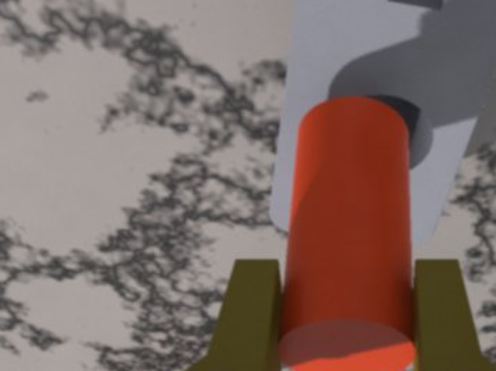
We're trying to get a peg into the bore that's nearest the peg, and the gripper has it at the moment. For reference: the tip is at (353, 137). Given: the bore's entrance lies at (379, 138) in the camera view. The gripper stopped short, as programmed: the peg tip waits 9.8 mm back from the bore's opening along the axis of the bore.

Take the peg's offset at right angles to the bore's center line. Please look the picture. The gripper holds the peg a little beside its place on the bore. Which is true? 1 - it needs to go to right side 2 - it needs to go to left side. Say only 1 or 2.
1

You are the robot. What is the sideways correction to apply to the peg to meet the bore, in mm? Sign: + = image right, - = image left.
+6.2 mm

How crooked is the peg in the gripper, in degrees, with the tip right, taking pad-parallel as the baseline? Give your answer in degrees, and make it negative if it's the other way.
+1

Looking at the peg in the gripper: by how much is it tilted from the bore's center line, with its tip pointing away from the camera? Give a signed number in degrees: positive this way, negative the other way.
-5

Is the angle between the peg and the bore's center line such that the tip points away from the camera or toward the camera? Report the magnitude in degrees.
5 degrees toward

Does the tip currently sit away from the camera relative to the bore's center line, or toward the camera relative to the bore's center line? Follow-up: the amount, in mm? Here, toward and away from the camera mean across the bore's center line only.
8.6 mm toward

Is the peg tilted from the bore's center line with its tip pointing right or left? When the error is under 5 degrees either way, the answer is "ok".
ok
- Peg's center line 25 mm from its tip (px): (350, 224)
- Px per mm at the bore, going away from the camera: 3.1
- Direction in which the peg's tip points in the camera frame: [0.01, -0.81, 0.59]
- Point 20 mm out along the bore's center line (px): (379, 196)
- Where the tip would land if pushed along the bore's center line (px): (353, 110)
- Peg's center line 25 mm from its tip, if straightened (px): (350, 217)
